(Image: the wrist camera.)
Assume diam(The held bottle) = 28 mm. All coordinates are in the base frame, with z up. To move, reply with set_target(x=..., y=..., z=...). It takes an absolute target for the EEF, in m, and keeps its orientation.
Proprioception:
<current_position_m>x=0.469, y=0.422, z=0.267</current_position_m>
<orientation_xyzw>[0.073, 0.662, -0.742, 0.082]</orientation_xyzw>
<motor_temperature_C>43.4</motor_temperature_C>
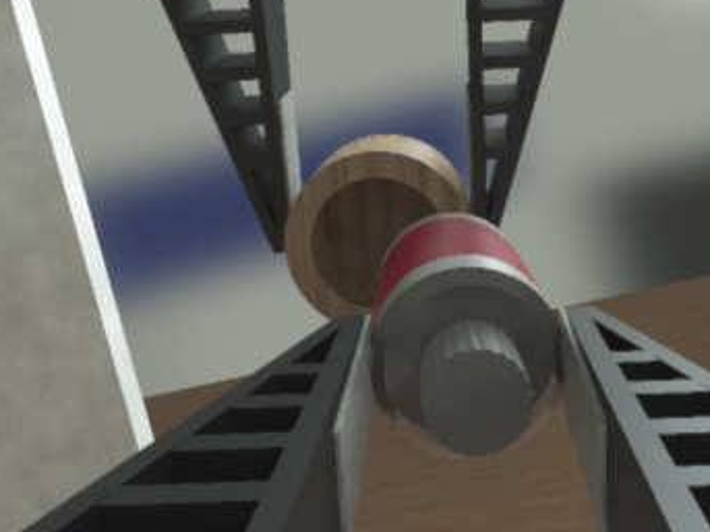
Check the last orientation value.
[0.073, 0.662, -0.742, 0.082]
